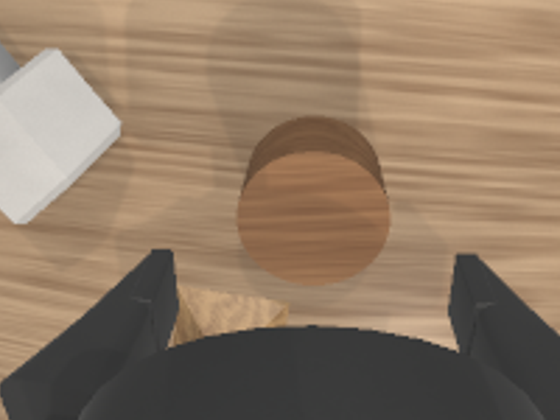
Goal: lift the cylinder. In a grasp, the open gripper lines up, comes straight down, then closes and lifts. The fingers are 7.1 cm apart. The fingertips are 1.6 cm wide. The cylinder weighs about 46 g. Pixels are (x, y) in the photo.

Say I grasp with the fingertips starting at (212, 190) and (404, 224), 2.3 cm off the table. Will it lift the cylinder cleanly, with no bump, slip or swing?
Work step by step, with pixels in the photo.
Way in: clear.
The fingers overlap it by 1.2 cm from their tips.
Width at the pads: 5.2 cm
Once gripped, the pads press on it head-on.
Weight: about 46 g
Center of mass: (313, 199), 0.1 cm horizontally from the middle of where it's gripped
The pads can hold that.
Answer: Yes.
